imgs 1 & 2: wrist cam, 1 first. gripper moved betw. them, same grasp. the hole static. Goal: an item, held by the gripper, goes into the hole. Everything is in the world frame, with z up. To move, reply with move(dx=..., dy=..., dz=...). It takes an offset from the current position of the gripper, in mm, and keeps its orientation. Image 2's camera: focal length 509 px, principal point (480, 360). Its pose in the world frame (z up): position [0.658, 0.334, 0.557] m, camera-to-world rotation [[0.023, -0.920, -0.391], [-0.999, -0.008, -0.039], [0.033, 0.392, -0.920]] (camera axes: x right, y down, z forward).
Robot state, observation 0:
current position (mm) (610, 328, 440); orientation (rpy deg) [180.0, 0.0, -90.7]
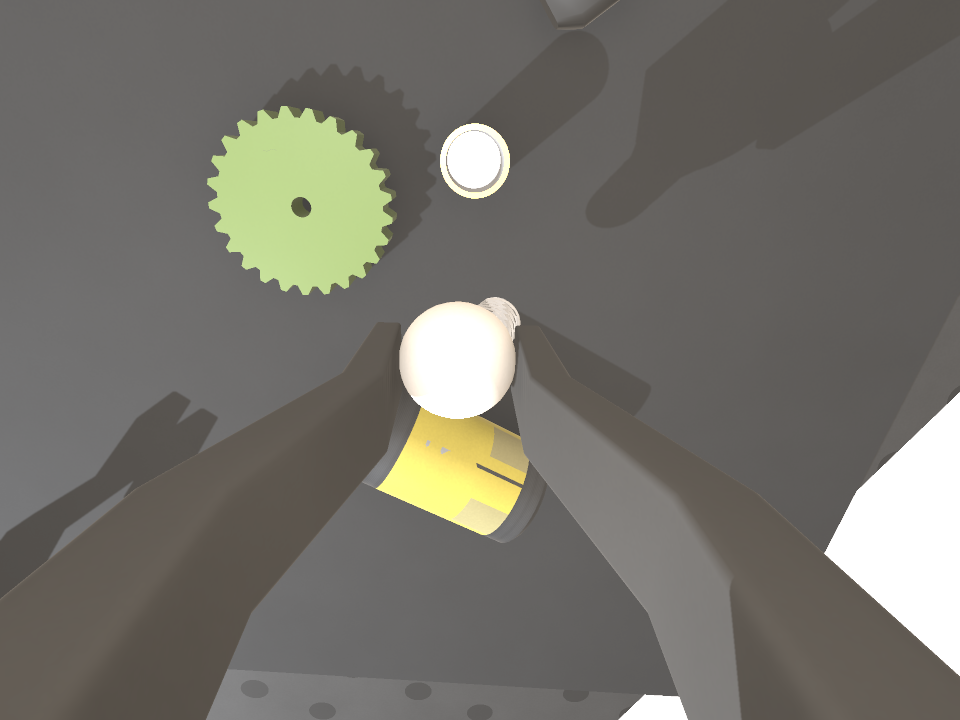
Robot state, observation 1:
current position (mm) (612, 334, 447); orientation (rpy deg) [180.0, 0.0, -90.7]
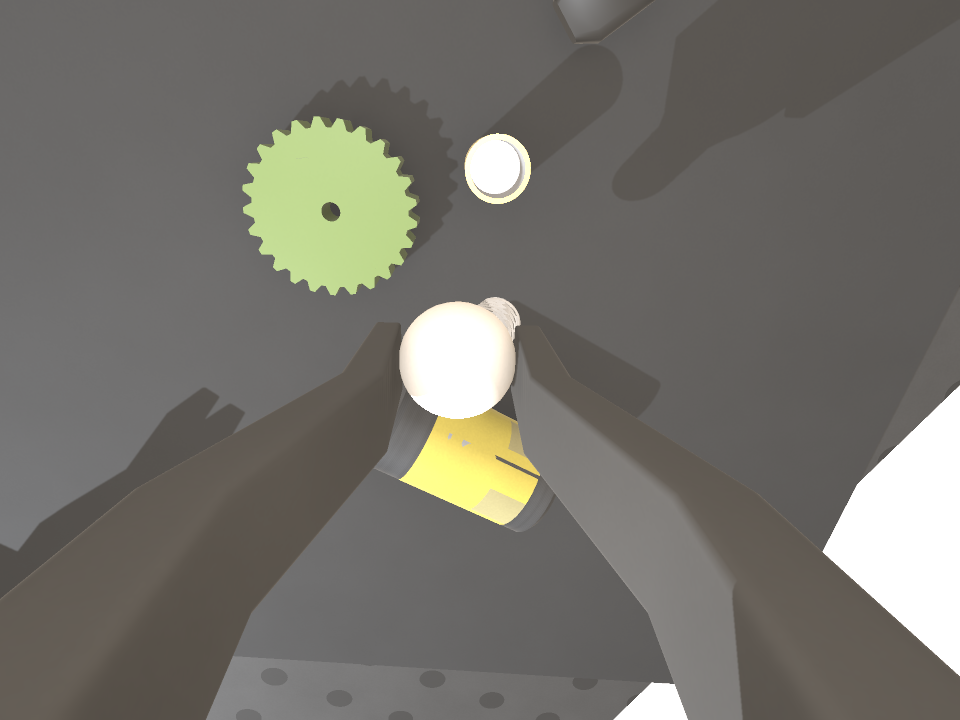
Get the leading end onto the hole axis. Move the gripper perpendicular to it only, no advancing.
move(dx=39, dy=0, dz=0)
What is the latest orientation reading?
[180.0, 0.0, -90.7]
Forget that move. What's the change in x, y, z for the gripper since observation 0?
(2, 6, 7)
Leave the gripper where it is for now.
move(dx=0, dy=0, dz=0)
